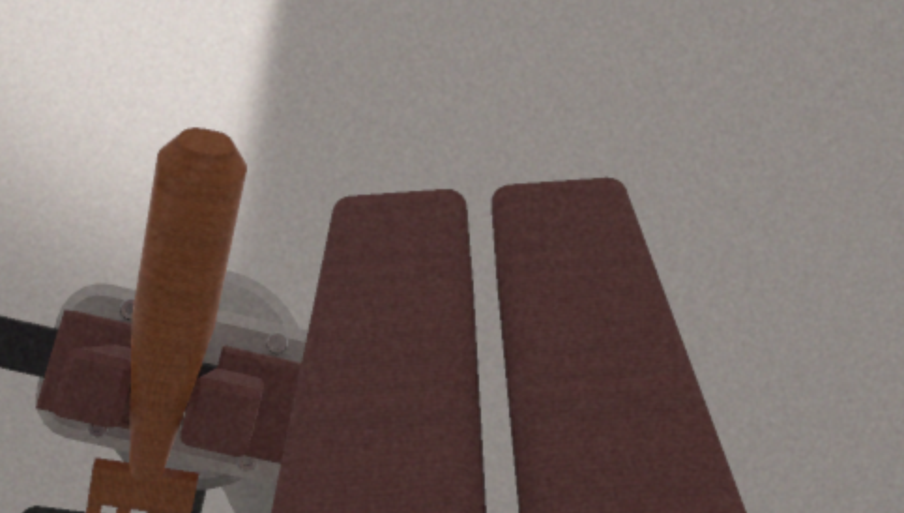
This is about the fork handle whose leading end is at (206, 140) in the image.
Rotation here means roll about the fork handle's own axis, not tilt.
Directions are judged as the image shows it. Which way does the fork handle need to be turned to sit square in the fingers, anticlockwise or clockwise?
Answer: clockwise
